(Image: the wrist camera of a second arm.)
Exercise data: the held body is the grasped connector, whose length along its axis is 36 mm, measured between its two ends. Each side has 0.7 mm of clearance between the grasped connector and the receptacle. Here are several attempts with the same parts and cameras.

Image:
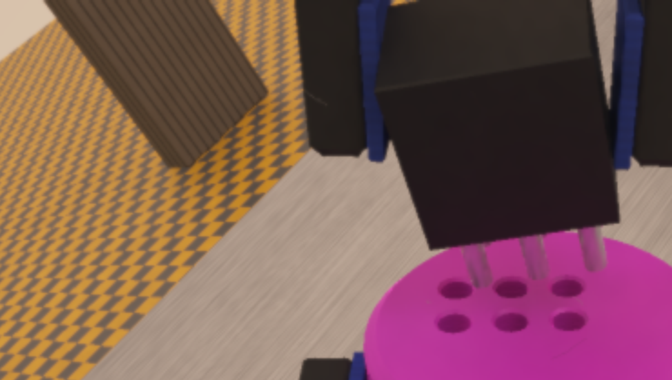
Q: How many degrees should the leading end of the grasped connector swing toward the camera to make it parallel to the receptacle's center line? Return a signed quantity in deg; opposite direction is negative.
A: 10
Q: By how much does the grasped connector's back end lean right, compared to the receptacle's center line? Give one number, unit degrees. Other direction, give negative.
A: -10
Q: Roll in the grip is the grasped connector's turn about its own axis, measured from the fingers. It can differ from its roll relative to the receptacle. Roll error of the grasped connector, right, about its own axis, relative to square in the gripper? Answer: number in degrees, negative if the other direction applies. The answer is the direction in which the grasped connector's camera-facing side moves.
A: 1
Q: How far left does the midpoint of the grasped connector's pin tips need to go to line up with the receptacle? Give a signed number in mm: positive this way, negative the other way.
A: 4.0
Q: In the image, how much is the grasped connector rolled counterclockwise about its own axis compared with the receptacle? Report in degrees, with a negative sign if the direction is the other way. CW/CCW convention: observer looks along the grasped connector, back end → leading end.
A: -1
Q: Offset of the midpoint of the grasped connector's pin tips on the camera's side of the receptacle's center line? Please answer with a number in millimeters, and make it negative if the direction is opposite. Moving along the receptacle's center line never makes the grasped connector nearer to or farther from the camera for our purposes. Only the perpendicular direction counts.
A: -3.3
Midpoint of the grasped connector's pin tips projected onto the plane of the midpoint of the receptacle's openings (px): (539, 289)
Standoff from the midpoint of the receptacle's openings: 6.3 mm

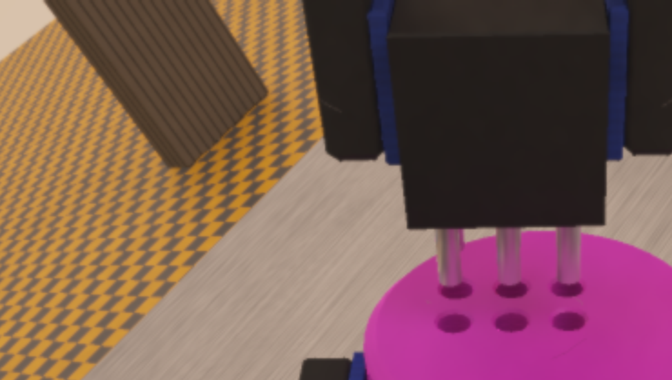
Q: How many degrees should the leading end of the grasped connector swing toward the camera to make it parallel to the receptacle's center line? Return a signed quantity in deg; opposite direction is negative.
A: 0
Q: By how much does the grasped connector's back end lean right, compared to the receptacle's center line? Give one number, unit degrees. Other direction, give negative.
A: 0
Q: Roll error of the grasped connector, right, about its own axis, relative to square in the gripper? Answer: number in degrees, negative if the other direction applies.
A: 0
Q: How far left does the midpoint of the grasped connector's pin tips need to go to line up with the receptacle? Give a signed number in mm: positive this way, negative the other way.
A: 0.0
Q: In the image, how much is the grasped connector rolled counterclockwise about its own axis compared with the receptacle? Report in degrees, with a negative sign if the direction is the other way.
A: 0
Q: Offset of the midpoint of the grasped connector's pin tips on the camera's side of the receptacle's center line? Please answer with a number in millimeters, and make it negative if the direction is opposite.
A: 0.0
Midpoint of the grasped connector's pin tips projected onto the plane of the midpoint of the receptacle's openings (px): (511, 303)
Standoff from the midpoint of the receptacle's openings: 6.9 mm

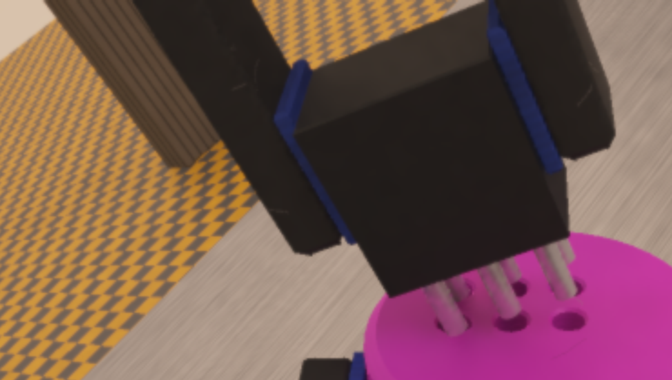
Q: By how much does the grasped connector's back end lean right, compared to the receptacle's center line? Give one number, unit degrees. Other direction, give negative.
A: -21
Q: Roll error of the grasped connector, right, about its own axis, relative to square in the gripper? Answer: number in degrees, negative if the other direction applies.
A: 0
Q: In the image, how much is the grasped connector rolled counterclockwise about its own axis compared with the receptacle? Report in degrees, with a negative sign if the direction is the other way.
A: 0
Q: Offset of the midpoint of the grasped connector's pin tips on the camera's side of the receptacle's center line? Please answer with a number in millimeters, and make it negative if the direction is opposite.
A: 2.8
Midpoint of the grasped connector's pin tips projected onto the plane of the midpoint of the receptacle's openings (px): (512, 314)
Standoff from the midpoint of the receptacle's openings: 3.6 mm

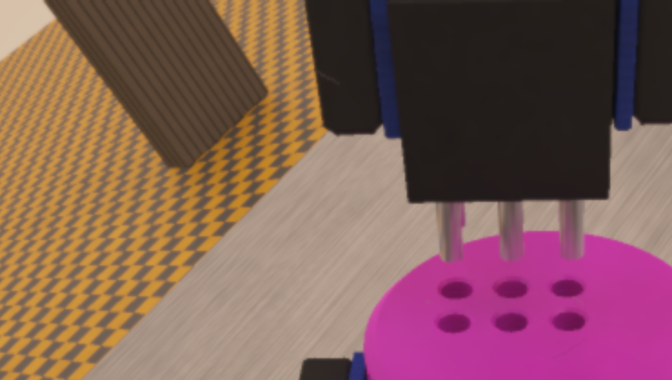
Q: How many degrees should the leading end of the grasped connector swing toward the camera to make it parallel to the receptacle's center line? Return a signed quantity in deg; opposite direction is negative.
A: 0
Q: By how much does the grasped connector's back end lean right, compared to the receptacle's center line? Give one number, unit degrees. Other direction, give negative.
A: 0
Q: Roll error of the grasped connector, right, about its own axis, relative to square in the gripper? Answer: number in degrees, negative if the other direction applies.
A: -3
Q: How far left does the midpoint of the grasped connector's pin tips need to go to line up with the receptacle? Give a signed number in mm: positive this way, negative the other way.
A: 0.4
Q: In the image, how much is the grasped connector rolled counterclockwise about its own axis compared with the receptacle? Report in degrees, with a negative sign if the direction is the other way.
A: 0
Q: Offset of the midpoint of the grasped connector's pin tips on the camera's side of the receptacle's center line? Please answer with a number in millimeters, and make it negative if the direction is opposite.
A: 0.0
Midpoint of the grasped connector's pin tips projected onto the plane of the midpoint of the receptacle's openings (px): (514, 303)
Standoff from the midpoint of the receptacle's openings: 10.7 mm

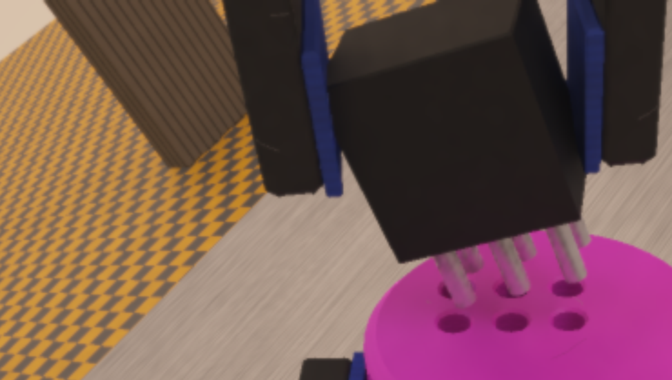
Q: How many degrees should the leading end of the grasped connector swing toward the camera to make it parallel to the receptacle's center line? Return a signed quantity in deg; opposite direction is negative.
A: -1
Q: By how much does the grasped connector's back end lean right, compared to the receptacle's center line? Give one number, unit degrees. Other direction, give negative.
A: -18
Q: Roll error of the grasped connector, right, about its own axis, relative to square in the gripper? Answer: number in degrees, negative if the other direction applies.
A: -14
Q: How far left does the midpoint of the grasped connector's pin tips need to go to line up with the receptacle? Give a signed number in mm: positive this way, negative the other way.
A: 1.8
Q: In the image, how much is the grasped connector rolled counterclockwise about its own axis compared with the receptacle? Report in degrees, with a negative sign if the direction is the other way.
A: -6
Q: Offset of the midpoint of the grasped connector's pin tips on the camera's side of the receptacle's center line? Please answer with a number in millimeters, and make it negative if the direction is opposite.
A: 0.5
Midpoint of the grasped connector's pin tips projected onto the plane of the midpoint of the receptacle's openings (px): (524, 304)
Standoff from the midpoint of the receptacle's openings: 5.7 mm

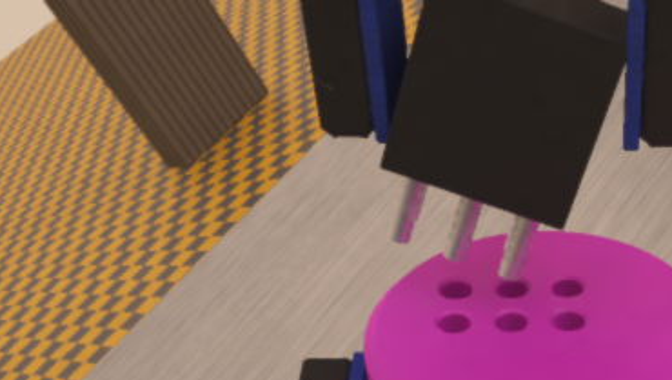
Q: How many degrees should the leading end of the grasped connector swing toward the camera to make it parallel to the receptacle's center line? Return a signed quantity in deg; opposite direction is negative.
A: -6
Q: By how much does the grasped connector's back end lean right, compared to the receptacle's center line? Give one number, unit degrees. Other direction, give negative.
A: 20
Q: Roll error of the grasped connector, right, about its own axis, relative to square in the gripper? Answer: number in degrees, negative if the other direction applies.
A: 2
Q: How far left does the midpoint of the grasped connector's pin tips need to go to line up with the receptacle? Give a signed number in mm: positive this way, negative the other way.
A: -7.1
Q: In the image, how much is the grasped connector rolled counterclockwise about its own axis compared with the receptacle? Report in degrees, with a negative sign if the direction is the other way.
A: -6
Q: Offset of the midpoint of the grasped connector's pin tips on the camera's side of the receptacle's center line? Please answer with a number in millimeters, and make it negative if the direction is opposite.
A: -4.9
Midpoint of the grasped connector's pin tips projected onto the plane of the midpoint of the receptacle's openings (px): (461, 286)
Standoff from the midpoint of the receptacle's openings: 7.0 mm

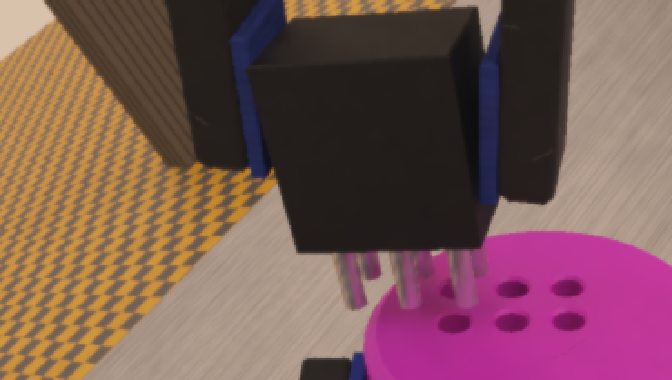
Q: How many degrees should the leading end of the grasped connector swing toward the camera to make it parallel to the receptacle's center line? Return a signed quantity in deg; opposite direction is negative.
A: -4
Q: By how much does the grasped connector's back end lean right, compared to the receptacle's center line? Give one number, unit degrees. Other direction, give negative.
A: -5
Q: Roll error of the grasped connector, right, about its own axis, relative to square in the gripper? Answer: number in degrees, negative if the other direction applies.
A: -2
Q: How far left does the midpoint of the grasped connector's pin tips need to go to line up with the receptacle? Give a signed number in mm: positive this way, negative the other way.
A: -13.1
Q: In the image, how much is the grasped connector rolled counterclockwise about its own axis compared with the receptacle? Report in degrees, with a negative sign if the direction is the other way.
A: -9
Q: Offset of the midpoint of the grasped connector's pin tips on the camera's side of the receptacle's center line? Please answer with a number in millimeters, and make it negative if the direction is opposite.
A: -1.8
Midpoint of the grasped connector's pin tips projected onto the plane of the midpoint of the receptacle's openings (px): (419, 301)
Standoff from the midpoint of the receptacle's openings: 2.3 mm

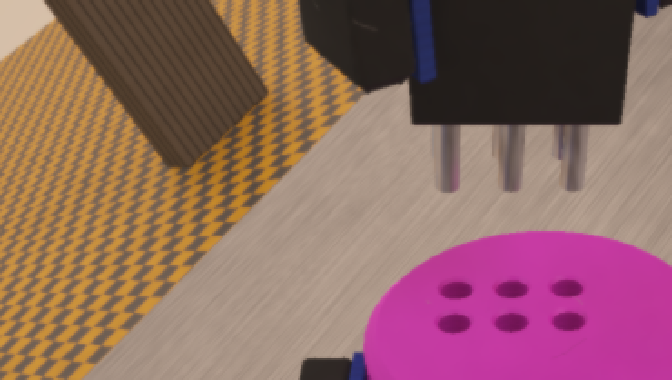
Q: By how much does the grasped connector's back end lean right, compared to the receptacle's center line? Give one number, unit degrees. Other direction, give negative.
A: 4
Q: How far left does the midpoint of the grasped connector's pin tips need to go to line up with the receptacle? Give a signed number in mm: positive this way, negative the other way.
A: 0.1
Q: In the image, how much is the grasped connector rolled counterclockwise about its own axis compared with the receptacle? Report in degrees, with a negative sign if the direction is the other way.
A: 6
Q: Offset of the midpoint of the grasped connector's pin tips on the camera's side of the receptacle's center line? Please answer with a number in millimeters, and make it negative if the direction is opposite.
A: -0.4
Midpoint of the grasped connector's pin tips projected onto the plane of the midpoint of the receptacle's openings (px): (512, 301)
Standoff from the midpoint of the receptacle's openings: 20.8 mm
